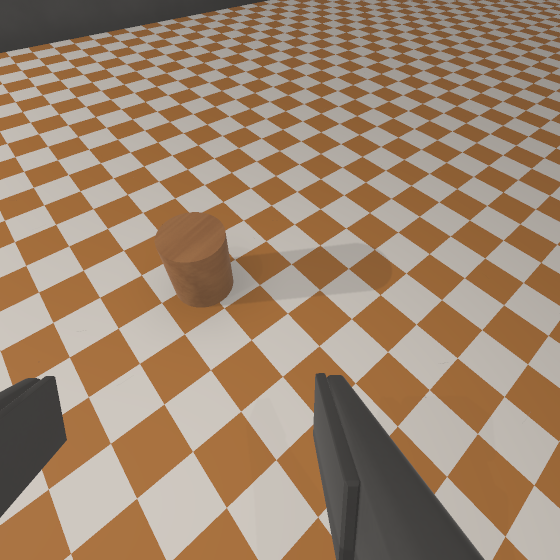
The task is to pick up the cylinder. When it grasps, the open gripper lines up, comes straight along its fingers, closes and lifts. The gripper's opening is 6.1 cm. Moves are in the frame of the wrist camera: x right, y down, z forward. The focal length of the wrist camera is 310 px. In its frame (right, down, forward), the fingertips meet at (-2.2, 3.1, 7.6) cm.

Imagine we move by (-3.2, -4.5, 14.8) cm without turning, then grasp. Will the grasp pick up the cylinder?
Yes

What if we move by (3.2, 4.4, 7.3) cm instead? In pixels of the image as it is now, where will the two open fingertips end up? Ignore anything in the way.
(237, 436) and (364, 434)

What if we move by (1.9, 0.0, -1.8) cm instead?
(98, 447) and (423, 441)

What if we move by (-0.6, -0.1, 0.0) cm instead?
(35, 404) and (287, 401)

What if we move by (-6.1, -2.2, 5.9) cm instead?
(17, 299) and (159, 299)

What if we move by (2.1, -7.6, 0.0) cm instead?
(149, 92) and (398, 97)

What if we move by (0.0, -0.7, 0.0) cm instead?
(62, 378) and (313, 375)
